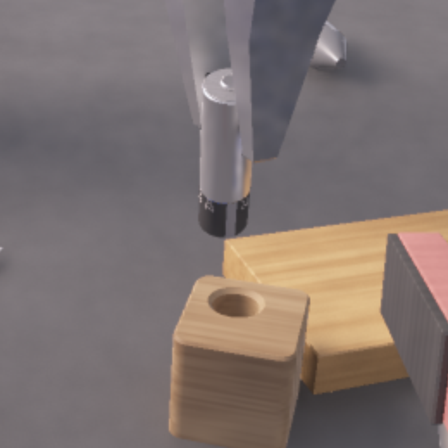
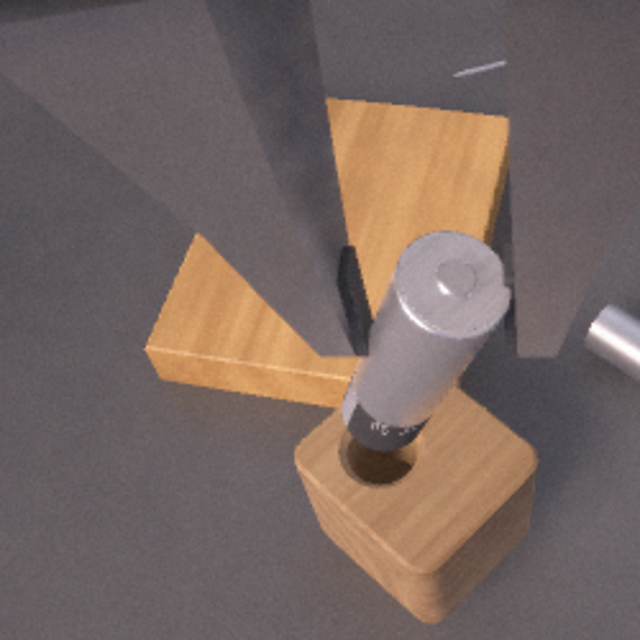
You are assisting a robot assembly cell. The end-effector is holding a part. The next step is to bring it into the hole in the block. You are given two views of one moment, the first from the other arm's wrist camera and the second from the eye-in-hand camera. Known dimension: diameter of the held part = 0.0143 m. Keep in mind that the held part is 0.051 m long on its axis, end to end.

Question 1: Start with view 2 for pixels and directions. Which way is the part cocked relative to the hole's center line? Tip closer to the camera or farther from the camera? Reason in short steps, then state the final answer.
Tip at (383, 411)
50 mm back along its center line: (454, 281)
If it were straight, that would be at (349, 208)
The difference has a component of 75.5 px closer to the camera
At about 6.25 px/mm, that's 75.5 / 6.25 = 12.1 mm
Its top leans asin(12.1 / 50) = 14° that way, so its tip points farther from the camera
=> Farther
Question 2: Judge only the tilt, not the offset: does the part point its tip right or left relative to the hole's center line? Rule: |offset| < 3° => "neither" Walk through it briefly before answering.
Tip at (383, 411)
50 mm back along its center line: (454, 281)
If it were straight, that would be at (349, 208)
The difference has a component of 89.3 px right
At about 8.27 px/mm, that's 89.3 / 8.27 = 10.8 mm
Its top leans asin(10.8 / 50) = 12° that way, so its tip points left
=> Left
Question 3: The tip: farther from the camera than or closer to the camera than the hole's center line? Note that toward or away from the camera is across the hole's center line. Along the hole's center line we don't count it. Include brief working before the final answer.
View 2: tip at (383, 411), hole at (381, 448)
View 1: tip at (222, 220), hole at (236, 302)
Let g be the gap along the axis, d the offset away from view 2's camera, and s the offset to the right in view 2
s ≈ 1.7 mm
In view 2 it looks 6.1 mm out along the axis: 0.47 g + 0.88 d - 0.01 s = 6.1
In view 1 it looks 23.2 mm out along the axis: 0.85 g + 0.39 d - 0.36 s = 23.2
Solving: g = 32.9 mm, d = -10.6 mm
=> Closer
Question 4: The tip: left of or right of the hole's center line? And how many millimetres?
1.7 mm right
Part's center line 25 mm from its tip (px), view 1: (226, 157)
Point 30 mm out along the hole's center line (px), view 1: (243, 216)
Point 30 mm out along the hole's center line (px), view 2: (365, 371)
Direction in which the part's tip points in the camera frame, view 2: [-0.32, 0.33, 0.89]
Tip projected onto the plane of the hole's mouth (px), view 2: (398, 491)
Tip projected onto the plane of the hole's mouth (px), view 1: (216, 315)
